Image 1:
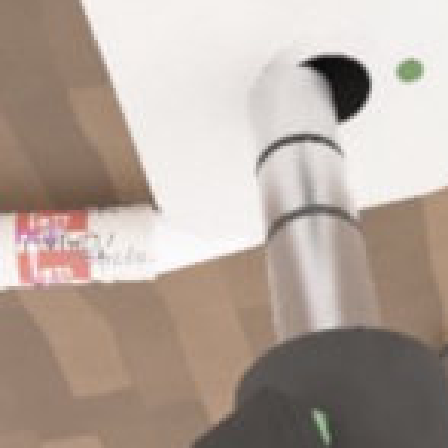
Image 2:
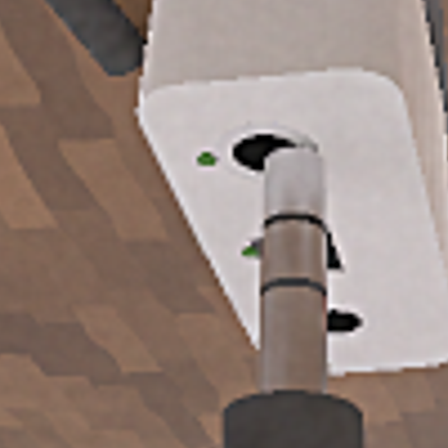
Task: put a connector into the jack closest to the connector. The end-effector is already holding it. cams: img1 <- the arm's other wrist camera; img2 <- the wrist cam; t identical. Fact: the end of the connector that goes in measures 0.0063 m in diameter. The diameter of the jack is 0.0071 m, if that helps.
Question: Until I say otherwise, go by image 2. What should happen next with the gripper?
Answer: Shift the connector 2.9 mm to the left. Then guide it straight in.
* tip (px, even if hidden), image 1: (287, 93)
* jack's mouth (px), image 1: (325, 91)
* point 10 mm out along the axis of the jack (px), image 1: (345, 173)
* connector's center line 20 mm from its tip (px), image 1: (319, 277)
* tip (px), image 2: (294, 157)
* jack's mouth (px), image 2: (266, 153)
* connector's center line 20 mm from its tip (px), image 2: (293, 324)
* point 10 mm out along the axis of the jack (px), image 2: (262, 234)
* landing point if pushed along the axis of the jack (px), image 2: (294, 156)
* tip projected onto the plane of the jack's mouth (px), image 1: (286, 92)
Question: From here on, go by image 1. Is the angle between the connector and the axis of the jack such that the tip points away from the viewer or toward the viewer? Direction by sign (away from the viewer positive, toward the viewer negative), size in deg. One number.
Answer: -1
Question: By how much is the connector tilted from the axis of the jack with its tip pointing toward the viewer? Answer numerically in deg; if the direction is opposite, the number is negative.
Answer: 1
